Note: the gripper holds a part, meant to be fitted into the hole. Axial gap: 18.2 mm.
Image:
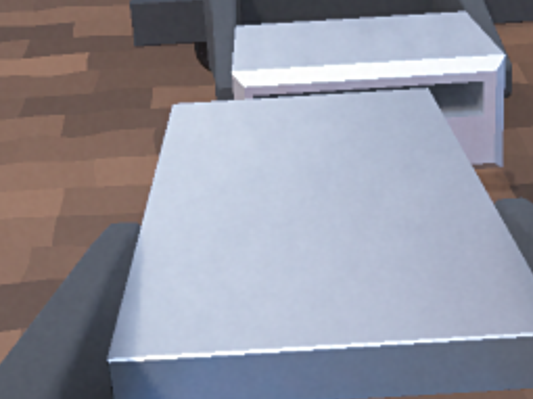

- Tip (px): [301, 113]
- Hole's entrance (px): [369, 105]
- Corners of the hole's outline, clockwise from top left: [252, 95], [484, 80], [483, 115], [255, 129]
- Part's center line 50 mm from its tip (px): [320, 249]
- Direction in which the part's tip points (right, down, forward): [-0.02, -0.32, 0.95]
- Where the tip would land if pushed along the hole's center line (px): [297, 81]
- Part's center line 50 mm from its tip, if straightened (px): [320, 249]
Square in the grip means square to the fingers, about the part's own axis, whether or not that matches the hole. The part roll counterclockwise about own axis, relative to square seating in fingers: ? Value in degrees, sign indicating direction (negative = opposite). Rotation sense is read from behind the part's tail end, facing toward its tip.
0
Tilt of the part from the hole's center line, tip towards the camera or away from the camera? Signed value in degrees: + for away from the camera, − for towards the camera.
0
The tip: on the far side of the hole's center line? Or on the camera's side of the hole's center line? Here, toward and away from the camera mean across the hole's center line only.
Camera's side
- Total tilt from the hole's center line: 0°
